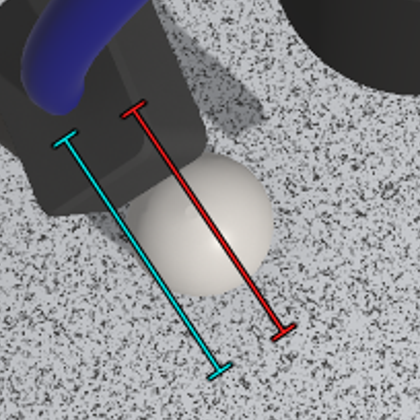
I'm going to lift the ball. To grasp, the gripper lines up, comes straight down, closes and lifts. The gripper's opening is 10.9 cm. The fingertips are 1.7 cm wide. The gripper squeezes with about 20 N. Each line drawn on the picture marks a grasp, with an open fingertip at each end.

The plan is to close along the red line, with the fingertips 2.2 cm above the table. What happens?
It's held firmly, and lifts cleanly.
